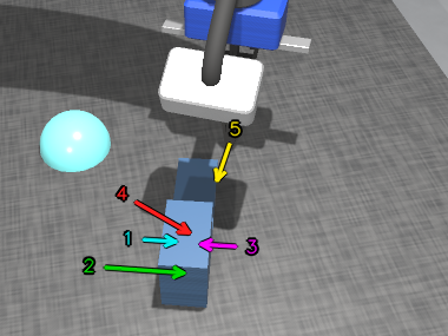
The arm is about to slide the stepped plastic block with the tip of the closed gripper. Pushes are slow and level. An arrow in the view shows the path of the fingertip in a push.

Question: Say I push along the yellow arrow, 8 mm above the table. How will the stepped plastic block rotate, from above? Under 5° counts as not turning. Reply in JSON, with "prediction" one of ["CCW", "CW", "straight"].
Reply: {"prediction": "straight"}

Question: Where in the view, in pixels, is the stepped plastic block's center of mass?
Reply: (189, 238)

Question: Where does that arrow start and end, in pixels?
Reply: From (229, 144) to (217, 179)
